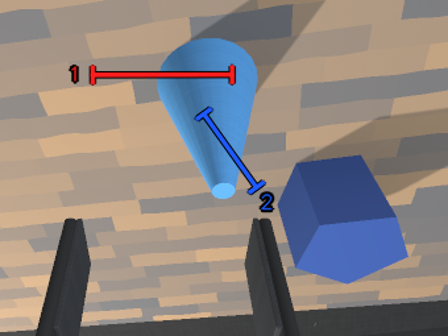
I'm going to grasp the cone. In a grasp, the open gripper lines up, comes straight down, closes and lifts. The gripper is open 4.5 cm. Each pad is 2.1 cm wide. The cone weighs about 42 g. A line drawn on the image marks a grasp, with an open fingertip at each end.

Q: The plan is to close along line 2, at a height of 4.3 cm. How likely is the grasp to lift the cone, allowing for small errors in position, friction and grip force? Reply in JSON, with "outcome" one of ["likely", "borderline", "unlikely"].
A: {"outcome": "likely"}
